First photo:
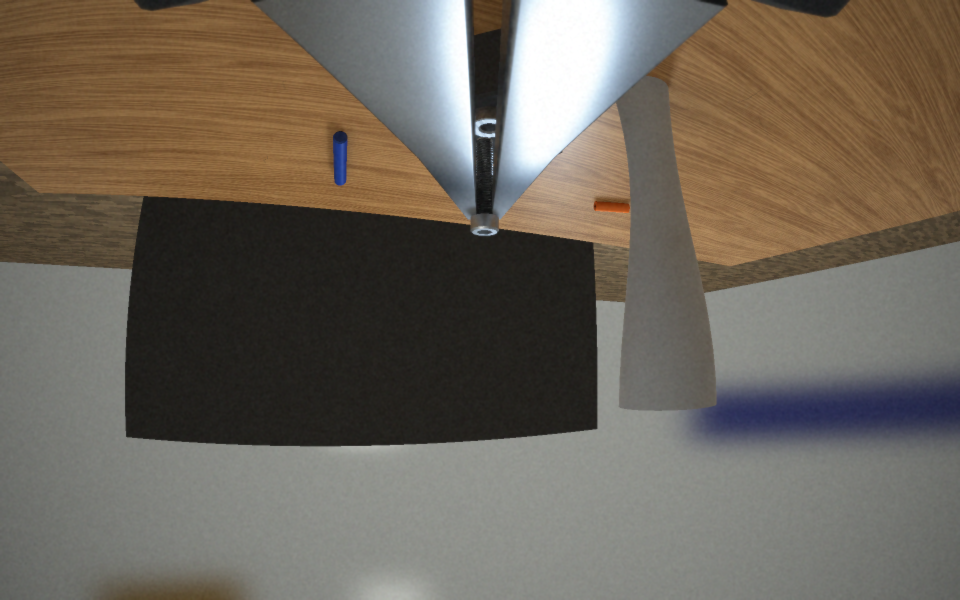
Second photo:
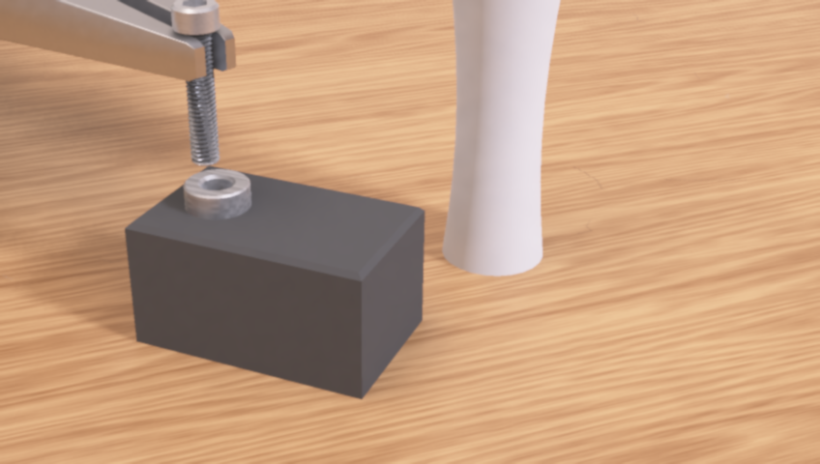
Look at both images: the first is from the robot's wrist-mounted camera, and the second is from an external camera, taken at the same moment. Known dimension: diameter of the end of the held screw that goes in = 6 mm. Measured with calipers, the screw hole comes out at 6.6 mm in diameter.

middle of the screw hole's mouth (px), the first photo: (489, 128)
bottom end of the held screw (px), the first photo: (484, 140)
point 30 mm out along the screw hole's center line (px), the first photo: (490, 207)
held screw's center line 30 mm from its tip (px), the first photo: (484, 221)
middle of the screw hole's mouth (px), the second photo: (216, 182)
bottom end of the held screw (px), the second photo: (205, 160)
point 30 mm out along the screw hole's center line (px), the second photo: (207, 46)
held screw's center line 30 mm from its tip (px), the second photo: (195, 20)
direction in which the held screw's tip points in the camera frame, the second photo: [-0.02, 0.88, 0.47]
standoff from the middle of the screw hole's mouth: 5.4 mm
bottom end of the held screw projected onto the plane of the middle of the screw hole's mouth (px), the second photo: (207, 183)
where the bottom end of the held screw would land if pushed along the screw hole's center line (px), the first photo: (484, 127)

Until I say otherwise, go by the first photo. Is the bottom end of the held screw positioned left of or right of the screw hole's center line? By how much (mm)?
left, 1.8 mm

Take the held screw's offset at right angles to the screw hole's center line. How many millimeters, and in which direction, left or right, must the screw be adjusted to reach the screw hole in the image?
1.8 mm, right

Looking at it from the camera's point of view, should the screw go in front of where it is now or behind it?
behind

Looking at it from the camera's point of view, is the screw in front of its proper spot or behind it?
front

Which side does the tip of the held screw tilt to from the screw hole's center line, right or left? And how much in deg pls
0°

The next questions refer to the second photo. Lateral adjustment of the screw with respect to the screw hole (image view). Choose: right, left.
Right

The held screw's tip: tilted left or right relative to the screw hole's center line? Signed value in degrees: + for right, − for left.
0
